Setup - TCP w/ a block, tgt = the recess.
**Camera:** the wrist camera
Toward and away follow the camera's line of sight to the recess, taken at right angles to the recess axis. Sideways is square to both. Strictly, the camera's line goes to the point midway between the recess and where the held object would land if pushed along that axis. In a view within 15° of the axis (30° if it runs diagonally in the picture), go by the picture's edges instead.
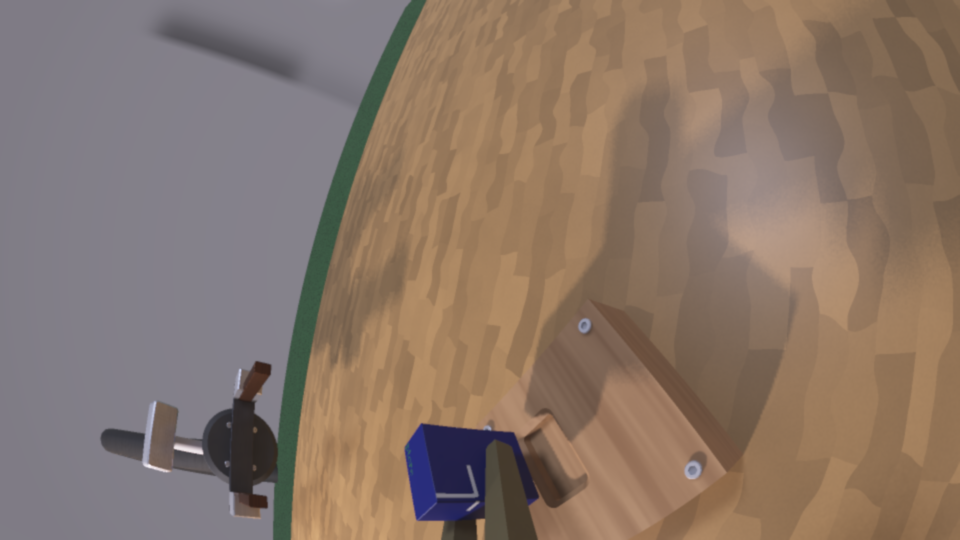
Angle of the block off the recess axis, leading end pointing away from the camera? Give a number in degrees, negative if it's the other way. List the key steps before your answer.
If it were straight, the block would be seen about 46° from end-on
It's seen about 53° from end-on
Its tail end leans 53 - 46 = 7° farther from the camera, so its leading end points closer to the camera
=> -7
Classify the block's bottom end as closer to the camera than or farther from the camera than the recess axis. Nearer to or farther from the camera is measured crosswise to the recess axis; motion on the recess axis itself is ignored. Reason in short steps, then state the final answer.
Leading end at (514,474), recess at (549,458)
Gap along the axis ≈ 9.5 mm
Pushed straight in, it lands at (537,469)
Its miss has a component of 13.7 px farther from the camera
Scale that way ≈ 2.58 px/mm
Offset = 13.7 / 2.58 = 5.3 mm
=> farther
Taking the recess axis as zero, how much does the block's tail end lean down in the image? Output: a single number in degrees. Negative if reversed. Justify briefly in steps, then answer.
Leading end at (514,474)
20 mm back along its center line: (449,473)
If it were straight, that would be at (454,482)
The difference has a component of 9.4 px up in the image
At about 3.89 px/mm, that's 9.4 / 3.89 = 2.4 mm
Its tail end leans asin(2.4 / 20) = 7° that way, so its leading end points down in the image
=> -7
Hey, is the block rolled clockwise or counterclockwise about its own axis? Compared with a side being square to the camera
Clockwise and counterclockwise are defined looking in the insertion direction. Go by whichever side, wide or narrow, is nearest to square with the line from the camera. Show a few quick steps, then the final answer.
Across its leading end, its midline runs from (502,442) to (526,507)
Square to the camera, that would run from (513,436) to (514,511)
So it's rolled about 29° counterclockwise
=> counterclockwise
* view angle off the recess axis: 41°
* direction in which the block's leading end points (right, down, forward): [0.85, 0.29, 0.44]
